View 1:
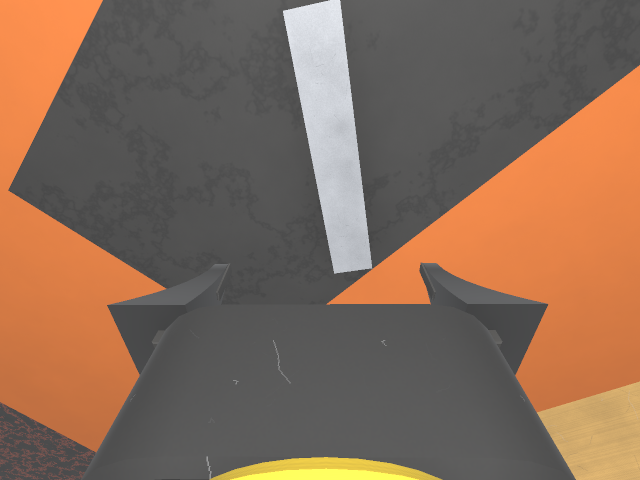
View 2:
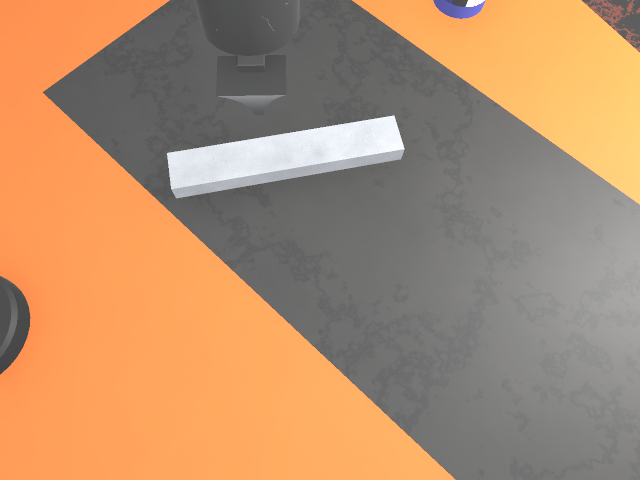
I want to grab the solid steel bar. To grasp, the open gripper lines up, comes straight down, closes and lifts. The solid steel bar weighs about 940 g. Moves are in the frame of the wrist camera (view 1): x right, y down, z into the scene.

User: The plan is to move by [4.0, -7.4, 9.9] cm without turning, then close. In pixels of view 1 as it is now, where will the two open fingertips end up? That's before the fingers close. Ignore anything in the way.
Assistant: [317, 162] and [431, 161]

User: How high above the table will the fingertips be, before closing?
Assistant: 0.7 cm

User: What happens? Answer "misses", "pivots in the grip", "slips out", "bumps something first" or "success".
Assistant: bumps something first

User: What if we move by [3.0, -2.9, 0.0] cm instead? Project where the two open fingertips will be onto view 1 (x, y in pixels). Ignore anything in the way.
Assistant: [295, 205] and [484, 204]

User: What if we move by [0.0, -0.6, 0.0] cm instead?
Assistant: [232, 255] and [420, 254]
